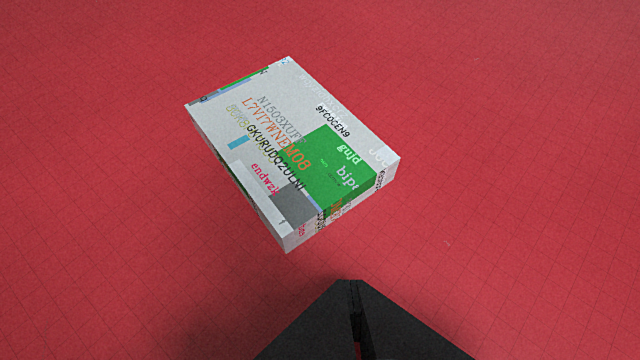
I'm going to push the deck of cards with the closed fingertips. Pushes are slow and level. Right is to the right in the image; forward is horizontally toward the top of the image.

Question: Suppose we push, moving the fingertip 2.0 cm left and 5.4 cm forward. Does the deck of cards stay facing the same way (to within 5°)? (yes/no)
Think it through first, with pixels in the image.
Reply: The push goes from (349, 291) to (302, 175).
In the image, it goes mostly up.
The center of mass is at (287, 141).
The push's line passes through the center of mass.
Pushing up, through the center of mass, slides it with almost no turn.
Answer: yes

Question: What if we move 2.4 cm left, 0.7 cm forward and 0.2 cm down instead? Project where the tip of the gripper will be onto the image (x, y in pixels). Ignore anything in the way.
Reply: (288, 274)

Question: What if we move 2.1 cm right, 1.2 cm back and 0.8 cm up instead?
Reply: (412, 321)

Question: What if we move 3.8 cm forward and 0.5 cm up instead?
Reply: (345, 200)
